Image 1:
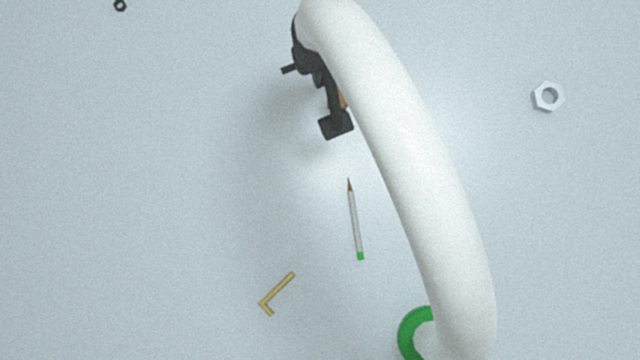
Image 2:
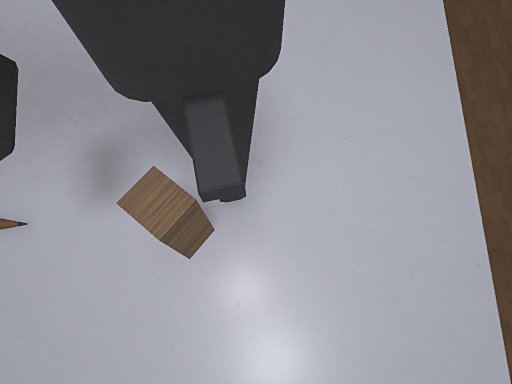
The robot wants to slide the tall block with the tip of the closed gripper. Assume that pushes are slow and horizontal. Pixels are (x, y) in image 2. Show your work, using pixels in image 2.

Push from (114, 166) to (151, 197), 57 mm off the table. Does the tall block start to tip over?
Center of mass: (174, 218)
The push is 57 mm up, and the edge of the base is 14 mm past the center of mass.
Tipping takes table friction over about 0.2, and most tables have more.
Answer: Yes
